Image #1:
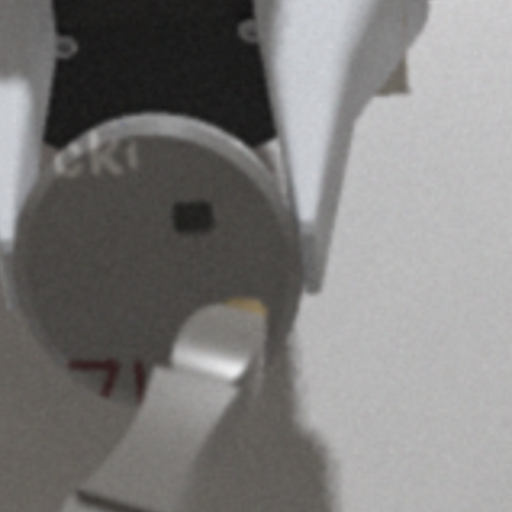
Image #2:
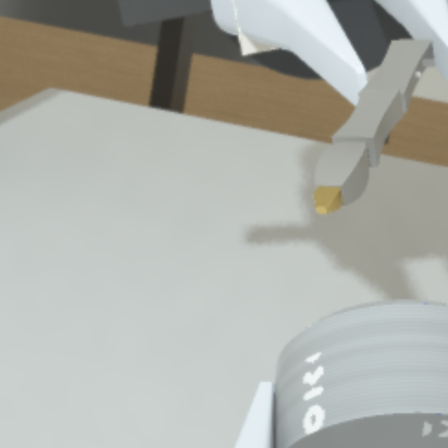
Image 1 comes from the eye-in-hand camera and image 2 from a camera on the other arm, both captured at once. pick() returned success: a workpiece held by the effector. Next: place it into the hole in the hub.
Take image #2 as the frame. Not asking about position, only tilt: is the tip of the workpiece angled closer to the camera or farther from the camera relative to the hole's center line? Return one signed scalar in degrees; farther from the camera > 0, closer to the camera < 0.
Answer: -20
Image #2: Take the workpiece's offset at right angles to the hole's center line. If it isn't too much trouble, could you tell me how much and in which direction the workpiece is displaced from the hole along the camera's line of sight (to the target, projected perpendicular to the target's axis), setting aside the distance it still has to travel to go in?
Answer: 6.3 mm away from the camera
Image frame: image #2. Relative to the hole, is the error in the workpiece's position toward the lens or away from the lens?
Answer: Away from the lens
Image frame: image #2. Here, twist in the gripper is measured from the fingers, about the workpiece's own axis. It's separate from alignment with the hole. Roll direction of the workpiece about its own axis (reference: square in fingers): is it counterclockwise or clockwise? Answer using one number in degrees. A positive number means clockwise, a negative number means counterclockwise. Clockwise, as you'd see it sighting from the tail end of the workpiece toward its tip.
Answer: 0
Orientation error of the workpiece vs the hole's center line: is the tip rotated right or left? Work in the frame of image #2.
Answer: left
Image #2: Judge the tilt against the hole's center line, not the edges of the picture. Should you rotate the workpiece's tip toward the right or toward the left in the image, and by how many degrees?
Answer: Toward the right, 18°
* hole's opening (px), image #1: [192, 217]
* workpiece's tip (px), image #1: [252, 305]
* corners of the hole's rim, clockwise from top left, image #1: [171, 203], [211, 200], [214, 231], [174, 234]
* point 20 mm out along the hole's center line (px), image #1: [191, 237]
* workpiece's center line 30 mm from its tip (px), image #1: [162, 464]
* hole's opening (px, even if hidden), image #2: [364, 341]
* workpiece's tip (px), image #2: [321, 210]
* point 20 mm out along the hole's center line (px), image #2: [358, 222]
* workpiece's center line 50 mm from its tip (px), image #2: [393, 83]
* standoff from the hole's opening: 27.3 mm
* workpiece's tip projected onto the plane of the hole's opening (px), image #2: [323, 364]
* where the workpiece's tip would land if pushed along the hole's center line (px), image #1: [246, 268]
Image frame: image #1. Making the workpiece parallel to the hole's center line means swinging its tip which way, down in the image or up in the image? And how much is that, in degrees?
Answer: down, 20°
